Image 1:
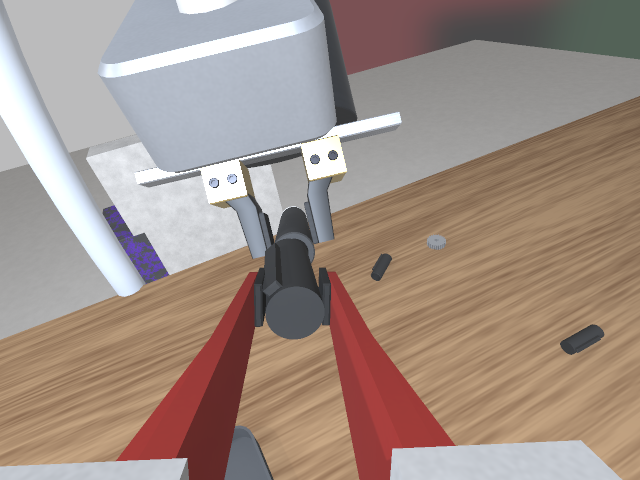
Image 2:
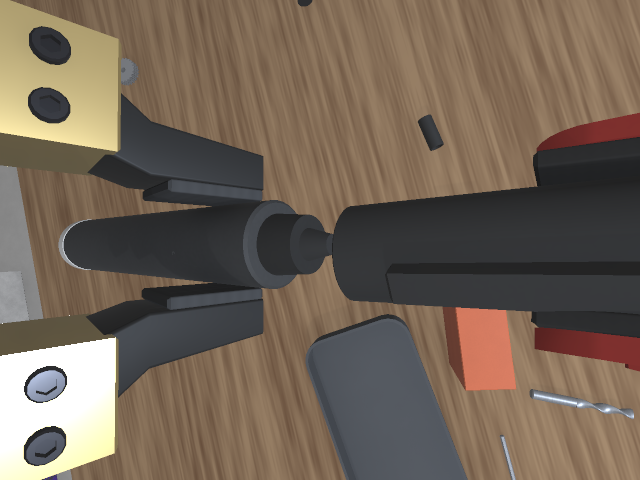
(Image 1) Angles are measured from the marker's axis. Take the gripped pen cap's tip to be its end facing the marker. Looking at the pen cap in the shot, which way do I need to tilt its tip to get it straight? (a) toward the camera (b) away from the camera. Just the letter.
b

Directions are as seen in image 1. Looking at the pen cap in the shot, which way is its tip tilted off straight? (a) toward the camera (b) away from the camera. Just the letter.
a

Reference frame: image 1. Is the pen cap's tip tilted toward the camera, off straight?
Yes.

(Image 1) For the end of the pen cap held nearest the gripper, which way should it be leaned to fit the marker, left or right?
left

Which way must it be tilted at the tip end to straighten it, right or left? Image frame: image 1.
right

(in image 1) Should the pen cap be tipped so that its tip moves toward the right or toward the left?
Its tip should move toward the right.

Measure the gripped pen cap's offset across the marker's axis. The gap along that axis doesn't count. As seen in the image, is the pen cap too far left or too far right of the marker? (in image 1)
Too far left

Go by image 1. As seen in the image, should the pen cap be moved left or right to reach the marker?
Right

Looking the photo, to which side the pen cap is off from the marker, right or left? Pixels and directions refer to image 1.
Left

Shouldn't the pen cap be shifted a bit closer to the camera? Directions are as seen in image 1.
No

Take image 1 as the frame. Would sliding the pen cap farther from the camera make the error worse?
No
